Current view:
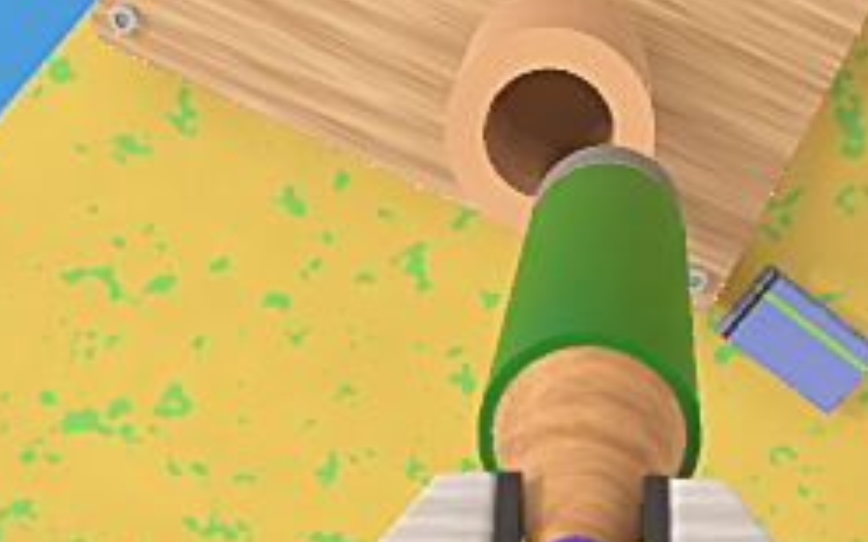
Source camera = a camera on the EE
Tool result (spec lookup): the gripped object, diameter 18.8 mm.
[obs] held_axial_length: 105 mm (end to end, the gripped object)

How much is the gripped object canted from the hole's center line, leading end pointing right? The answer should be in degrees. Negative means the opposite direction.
1
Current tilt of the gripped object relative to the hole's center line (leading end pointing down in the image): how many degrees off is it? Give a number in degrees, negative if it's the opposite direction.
2
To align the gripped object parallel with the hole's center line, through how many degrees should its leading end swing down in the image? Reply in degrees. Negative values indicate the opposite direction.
-2
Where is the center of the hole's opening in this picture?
(549, 135)
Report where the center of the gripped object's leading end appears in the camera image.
(608, 219)
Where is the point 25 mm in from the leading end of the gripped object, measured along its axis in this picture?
(603, 277)
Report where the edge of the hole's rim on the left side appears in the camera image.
(483, 135)
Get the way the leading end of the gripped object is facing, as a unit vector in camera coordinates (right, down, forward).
[0.04, -0.41, 0.91]
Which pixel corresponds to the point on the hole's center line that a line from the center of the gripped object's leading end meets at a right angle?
(538, 220)
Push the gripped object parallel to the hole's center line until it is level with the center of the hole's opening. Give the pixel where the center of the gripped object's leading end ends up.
(607, 134)
